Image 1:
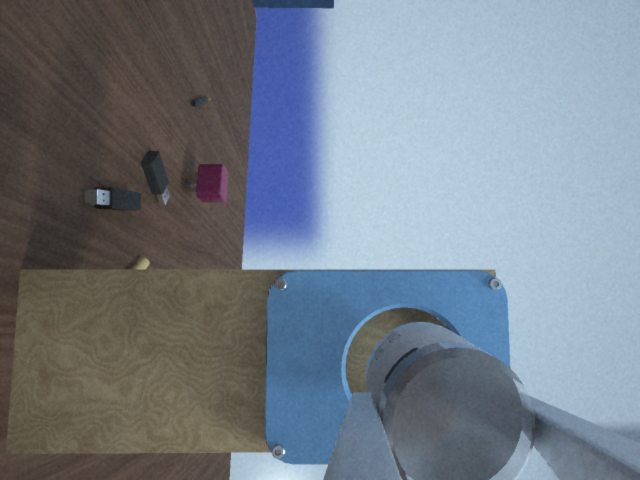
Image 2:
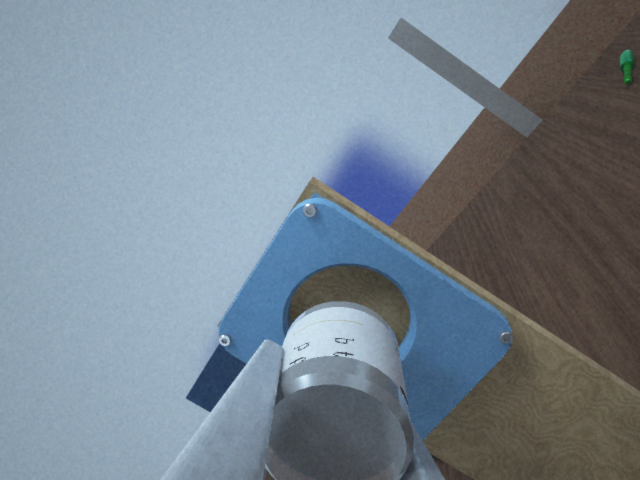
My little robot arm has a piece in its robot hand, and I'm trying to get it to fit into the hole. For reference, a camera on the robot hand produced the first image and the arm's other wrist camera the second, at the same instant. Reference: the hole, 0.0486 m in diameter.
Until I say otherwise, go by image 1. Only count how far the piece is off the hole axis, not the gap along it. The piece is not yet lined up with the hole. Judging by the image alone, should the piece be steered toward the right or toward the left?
Toward the left

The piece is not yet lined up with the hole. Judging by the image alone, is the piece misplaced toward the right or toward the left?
Toward the right

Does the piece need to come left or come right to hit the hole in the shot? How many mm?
Left, 2 mm

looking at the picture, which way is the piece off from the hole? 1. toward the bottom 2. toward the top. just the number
2

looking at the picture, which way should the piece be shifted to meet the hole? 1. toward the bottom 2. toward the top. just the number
1

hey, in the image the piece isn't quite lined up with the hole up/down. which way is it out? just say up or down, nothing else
up

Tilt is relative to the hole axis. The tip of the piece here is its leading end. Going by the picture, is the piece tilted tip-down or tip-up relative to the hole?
tip-up

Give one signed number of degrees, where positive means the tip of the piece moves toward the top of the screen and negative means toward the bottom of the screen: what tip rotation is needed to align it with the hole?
-2.3
